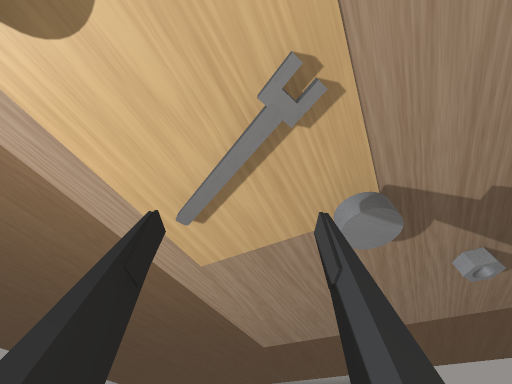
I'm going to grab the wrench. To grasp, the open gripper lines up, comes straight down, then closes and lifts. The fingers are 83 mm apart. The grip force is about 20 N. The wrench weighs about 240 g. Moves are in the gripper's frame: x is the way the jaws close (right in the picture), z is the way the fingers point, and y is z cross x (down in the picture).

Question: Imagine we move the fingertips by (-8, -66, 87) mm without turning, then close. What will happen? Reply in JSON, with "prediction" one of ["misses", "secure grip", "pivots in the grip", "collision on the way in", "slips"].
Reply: {"prediction": "collision on the way in"}

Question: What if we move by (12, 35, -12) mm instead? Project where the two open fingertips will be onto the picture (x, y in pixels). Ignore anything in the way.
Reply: (191, 277) and (331, 279)

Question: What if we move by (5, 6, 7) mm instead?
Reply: (177, 220) and (320, 221)

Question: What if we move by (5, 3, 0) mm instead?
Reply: (172, 224) and (323, 226)

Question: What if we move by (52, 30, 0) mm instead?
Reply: (257, 256) and (391, 257)
